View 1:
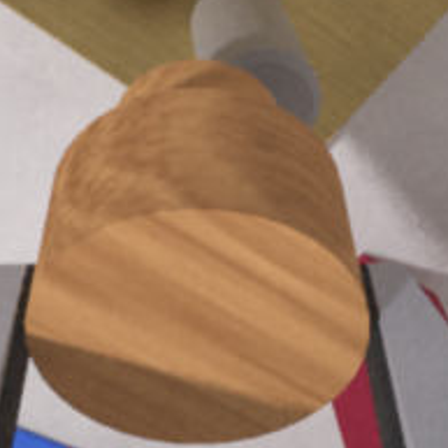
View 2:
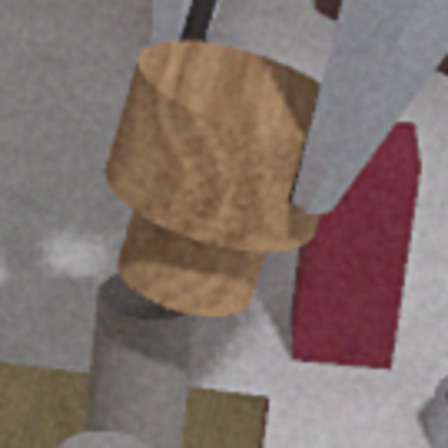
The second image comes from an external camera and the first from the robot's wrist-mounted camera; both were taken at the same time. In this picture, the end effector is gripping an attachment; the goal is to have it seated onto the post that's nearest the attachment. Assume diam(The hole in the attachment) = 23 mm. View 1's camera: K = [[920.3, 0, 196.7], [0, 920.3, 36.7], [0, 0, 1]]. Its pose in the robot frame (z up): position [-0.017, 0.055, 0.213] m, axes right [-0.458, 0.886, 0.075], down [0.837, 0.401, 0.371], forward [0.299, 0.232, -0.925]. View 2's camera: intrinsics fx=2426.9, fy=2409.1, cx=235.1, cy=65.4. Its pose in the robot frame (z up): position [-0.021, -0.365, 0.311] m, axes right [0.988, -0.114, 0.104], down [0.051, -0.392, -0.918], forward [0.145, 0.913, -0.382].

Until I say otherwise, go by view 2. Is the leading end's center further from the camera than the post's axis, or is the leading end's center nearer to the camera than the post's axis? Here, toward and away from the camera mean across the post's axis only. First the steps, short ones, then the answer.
View 2: leading end at [183, 281], post at [148, 287]
View 1: leading end at [197, 128], post at [265, 107]
Let g be the gap along the axis, d the offset away from view 2's camera, and s the offset to the right in view 2
s ≈ 7.7 mm
In view 2 it looks 2.0 mm out along the axis: 0.88 g + 0.47 d = 2.0
In view 1 it looks -13.0 mm across the axis (right is positive): 0.6 d - 0.8 s = -13.0
Solving: g = 8.4 mm, d = -11.4 mm
Answer: Nearer

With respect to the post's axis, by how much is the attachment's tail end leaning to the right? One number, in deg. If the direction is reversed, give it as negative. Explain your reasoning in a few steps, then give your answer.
Leading end at [183, 281]
30 mm back along its center line: [222, 161]
If it were straight, that would be at [197, 158]
The difference has a component of 25.4 px to the right
At about 4.68 px/mm, that's 25.4 / 4.68 = 5.4 mm
Its tail end leans asin(5.4 / 30) = 10° that way, so its leading end points to the left
Answer: 10

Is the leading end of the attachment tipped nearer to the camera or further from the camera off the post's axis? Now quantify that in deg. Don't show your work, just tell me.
Nearer, 2 deg
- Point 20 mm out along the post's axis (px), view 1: [282, 158]
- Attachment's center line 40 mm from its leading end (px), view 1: [197, 297]
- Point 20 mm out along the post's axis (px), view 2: [156, 208]
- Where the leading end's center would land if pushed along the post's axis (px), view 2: [180, 315]
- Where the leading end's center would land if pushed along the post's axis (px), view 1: [193, 108]

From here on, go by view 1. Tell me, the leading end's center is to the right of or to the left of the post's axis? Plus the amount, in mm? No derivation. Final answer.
Left, 13.3 mm
